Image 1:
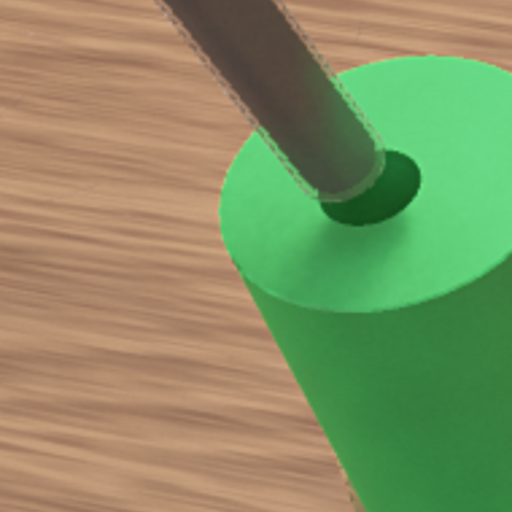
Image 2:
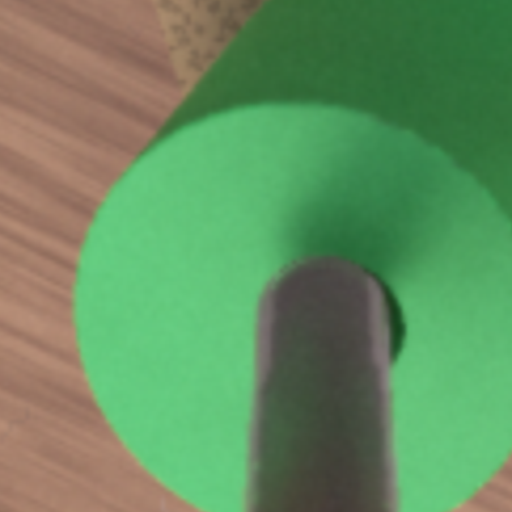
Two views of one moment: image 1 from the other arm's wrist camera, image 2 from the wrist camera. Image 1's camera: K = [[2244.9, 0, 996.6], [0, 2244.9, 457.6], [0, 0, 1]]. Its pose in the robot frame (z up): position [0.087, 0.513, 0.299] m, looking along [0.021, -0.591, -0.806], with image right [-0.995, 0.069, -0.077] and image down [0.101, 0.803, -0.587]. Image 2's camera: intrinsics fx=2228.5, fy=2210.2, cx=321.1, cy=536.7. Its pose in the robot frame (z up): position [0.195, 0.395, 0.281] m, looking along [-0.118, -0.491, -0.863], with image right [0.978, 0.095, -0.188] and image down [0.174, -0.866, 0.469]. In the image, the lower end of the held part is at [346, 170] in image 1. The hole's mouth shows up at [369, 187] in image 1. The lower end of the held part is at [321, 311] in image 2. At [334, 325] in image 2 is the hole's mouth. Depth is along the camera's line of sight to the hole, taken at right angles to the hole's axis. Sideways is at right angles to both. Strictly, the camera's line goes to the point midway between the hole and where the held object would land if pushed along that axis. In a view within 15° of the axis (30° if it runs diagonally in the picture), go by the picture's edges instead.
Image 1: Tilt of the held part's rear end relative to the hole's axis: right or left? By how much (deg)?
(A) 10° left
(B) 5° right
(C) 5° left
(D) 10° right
A
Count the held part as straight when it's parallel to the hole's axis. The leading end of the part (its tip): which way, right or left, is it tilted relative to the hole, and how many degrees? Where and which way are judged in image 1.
Right, 10°
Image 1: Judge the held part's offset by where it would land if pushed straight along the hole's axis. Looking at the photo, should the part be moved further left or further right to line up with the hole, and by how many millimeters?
Further right, 1.7 mm
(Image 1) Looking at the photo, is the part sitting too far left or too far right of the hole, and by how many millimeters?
Too far left, 1.7 mm
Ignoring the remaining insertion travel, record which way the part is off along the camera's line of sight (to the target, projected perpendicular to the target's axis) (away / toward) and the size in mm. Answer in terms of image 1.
Toward, 4.5 mm
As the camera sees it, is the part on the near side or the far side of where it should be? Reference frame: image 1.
the near side
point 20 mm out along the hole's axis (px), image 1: [319, 72]
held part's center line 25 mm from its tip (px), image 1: [238, 26]
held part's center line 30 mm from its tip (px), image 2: [321, 468]
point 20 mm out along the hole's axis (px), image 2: [290, 417]
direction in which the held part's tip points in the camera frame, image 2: [0.00, -0.49, 0.87]
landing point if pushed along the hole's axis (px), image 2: [338, 277]
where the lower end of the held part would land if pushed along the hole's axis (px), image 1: [367, 214]
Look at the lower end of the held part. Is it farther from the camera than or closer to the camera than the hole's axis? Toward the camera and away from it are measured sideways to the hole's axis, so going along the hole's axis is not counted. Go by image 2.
closer
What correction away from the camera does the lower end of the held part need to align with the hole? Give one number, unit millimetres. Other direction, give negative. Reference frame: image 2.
4.5
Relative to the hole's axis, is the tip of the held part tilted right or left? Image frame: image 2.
left
